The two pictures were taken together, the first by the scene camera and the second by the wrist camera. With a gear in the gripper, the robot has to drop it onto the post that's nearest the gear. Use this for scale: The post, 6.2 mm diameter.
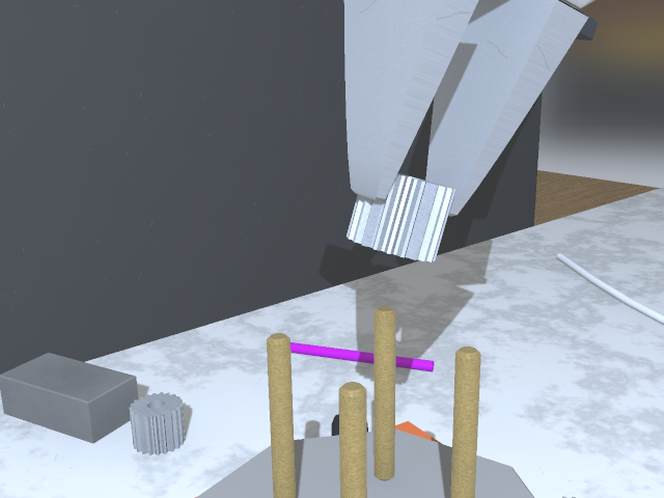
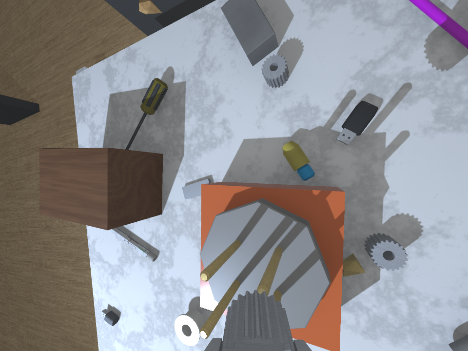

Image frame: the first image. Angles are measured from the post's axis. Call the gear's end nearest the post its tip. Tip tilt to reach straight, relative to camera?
9.4° away from the camera.
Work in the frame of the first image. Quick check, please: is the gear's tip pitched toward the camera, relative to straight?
Yes
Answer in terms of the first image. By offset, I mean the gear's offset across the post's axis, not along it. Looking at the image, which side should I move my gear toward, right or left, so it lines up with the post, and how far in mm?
Left, 1.5 mm
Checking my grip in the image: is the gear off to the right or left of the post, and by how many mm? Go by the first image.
Right, 1.5 mm
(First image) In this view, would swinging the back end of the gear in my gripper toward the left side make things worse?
No
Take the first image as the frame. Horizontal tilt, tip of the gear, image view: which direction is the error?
Left
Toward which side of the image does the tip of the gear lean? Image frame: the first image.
Left
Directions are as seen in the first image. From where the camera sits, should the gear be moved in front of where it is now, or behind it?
in front
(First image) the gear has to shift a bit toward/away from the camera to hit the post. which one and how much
toward, 1.1 mm
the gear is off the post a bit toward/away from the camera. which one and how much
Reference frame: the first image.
away, 1.1 mm
